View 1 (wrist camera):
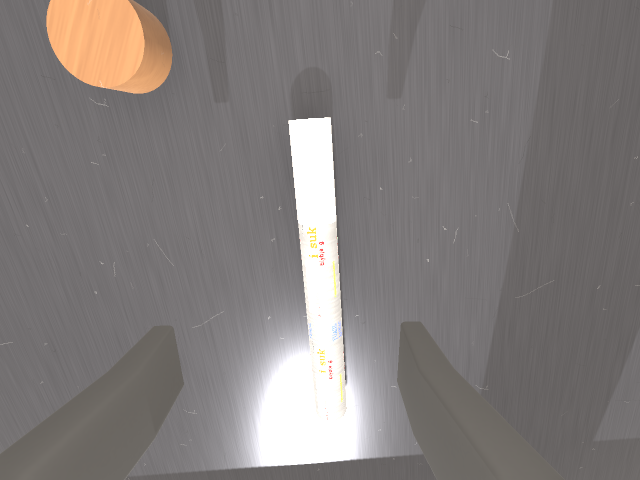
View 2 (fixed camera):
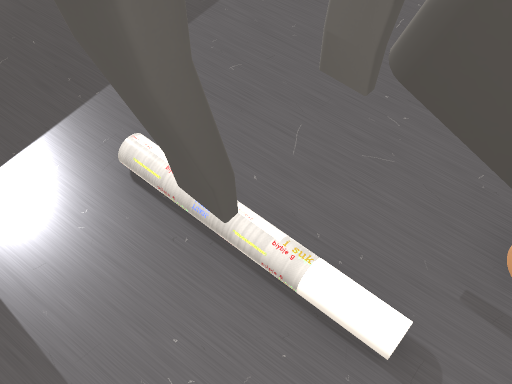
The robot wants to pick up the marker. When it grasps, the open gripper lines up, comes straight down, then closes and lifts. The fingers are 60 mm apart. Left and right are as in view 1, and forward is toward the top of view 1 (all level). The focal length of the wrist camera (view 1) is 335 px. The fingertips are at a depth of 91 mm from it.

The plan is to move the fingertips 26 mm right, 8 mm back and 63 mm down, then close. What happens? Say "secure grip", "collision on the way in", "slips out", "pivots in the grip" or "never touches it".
secure grip

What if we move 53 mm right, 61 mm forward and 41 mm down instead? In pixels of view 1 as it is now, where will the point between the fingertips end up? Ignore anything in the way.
[453, 121]

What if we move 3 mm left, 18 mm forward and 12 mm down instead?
[279, 278]

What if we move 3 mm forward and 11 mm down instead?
[291, 323]

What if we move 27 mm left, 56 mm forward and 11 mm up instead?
[128, 144]

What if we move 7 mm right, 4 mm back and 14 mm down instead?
[315, 337]

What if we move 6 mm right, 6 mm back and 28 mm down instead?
[312, 317]

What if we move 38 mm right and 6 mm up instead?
[437, 371]
